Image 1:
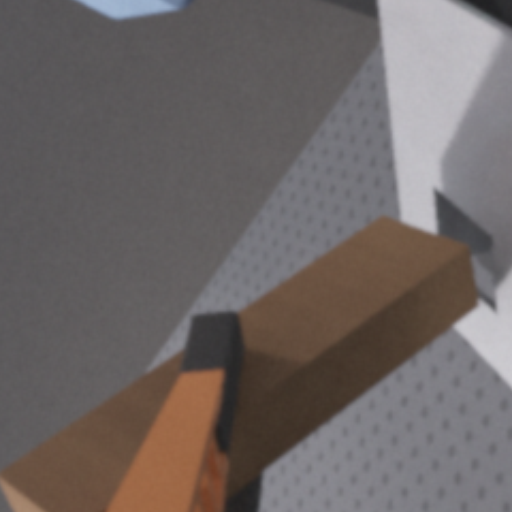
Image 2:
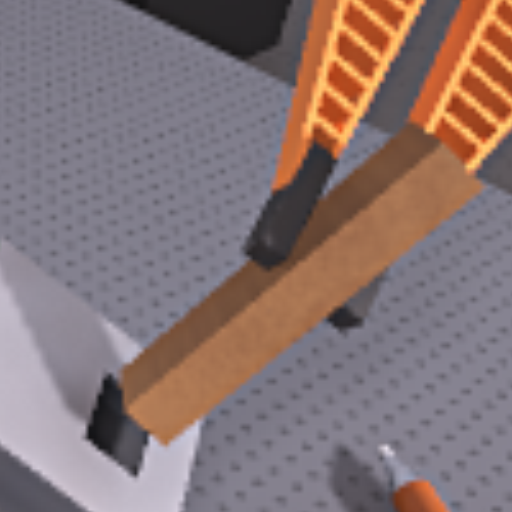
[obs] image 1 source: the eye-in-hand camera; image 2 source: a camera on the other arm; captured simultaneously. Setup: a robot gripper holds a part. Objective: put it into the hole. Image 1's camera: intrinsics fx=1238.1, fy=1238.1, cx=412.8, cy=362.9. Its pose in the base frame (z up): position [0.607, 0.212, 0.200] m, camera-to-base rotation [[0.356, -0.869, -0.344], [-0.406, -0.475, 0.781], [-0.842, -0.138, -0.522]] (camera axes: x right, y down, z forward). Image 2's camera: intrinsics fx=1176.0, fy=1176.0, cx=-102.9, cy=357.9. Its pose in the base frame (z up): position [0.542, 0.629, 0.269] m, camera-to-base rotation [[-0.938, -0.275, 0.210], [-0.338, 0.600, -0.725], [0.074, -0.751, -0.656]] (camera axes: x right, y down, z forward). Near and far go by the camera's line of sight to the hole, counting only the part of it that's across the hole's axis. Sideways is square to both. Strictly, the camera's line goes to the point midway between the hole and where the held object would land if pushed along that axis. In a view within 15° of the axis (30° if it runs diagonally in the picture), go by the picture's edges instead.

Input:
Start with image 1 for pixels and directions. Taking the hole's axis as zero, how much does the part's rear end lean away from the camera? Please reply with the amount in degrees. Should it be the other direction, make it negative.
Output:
-15

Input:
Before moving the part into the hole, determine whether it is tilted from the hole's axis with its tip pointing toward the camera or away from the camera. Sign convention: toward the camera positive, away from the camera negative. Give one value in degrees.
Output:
-15

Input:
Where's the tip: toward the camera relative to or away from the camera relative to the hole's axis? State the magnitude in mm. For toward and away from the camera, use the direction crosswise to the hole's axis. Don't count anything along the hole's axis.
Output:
toward, 0.1 mm

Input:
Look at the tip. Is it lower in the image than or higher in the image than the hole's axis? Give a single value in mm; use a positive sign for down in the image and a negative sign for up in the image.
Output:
0.1

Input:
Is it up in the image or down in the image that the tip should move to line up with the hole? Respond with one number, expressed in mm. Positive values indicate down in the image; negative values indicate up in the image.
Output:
-0.1

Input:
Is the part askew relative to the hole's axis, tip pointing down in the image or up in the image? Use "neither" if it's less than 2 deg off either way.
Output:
up

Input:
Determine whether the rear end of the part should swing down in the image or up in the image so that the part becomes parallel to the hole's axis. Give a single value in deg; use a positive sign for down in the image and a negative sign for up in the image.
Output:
-16

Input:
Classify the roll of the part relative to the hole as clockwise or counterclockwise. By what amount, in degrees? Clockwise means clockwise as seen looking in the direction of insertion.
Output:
0 deg

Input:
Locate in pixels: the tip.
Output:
[430, 259]

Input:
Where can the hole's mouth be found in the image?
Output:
[464, 249]

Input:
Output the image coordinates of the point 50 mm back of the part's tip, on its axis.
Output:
[234, 400]

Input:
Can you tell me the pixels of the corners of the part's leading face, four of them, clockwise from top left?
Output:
[382, 214], [469, 245], [479, 305], [395, 272]

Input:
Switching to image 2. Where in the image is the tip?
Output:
[141, 408]

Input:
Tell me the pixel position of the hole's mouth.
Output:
[121, 423]

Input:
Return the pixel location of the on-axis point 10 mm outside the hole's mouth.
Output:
[147, 403]

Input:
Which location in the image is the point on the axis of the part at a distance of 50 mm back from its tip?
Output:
[304, 271]

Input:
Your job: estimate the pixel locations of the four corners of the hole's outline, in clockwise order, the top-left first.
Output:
[106, 370], [156, 410], [137, 479], [83, 437]

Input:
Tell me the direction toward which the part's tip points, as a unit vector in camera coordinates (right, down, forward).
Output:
[-0.68, 0.64, 0.35]

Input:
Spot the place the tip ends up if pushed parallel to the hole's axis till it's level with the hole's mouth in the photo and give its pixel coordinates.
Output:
[121, 423]

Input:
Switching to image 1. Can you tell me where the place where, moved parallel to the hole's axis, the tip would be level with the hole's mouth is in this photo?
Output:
[464, 249]
